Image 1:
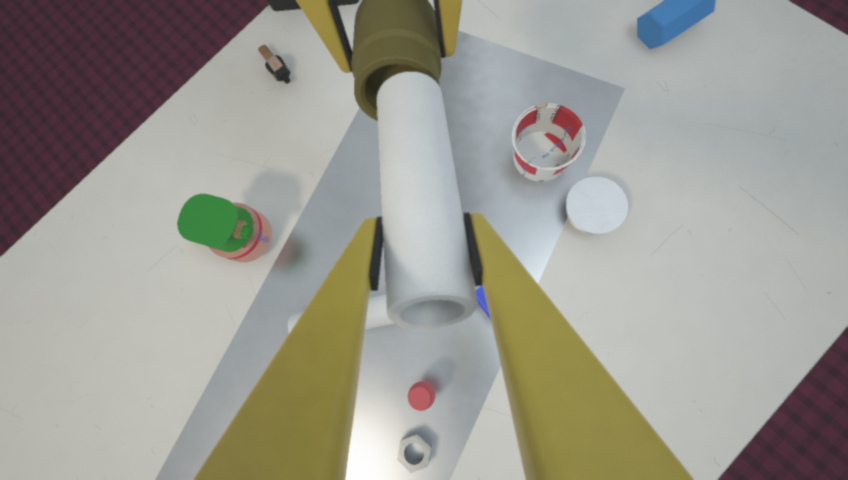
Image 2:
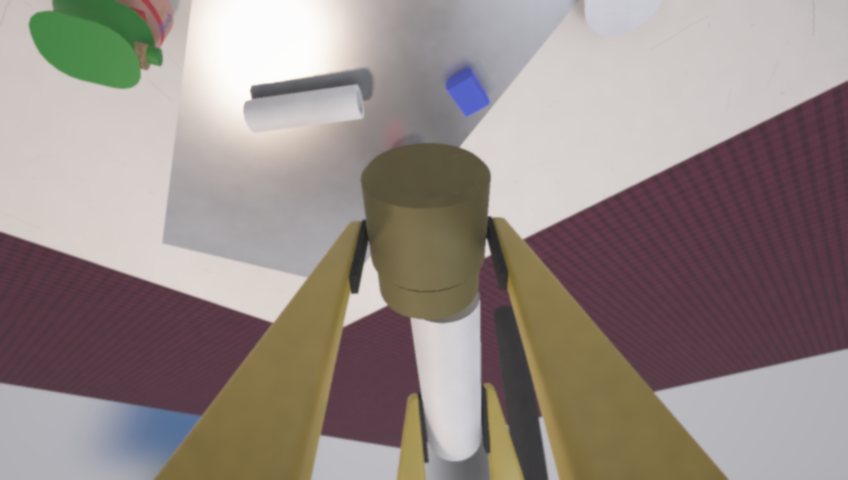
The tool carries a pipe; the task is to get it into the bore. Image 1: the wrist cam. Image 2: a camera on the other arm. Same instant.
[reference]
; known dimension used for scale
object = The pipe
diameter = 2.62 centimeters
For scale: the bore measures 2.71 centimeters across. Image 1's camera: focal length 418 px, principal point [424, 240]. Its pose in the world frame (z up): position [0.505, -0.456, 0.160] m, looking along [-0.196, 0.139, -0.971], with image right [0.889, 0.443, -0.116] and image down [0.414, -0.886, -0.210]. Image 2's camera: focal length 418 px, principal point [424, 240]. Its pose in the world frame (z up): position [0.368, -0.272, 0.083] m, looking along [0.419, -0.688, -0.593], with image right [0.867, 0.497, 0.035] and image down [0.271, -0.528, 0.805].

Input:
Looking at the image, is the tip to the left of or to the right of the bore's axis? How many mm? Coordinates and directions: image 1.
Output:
Right, 5 mm

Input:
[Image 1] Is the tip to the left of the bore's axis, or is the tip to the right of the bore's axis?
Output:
Right

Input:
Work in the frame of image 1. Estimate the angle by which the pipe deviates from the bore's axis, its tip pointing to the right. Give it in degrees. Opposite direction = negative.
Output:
-3

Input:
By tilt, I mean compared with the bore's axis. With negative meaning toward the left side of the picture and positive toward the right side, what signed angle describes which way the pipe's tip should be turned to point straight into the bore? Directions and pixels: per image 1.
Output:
+3°

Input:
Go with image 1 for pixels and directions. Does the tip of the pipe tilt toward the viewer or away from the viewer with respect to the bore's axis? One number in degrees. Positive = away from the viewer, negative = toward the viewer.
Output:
3

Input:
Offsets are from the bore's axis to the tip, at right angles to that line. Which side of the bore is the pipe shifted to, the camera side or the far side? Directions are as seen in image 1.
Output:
The camera side, 2 mm.

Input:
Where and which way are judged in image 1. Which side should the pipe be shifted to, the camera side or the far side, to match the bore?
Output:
The far side, 2 mm.
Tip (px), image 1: [409, 100]
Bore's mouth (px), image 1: [397, 94]
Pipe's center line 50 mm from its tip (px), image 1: [420, 198]
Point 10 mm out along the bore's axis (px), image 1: [397, 112]
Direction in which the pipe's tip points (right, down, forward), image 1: [-0.09, -0.84, 0.53]
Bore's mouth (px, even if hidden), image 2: [428, 283]
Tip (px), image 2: [443, 297]
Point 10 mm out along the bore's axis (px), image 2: [429, 303]
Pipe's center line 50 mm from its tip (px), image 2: [450, 382]
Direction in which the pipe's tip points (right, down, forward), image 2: [-0.08, -0.82, -0.57]
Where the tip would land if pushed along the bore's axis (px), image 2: [443, 285]
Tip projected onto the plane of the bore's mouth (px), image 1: [409, 90]
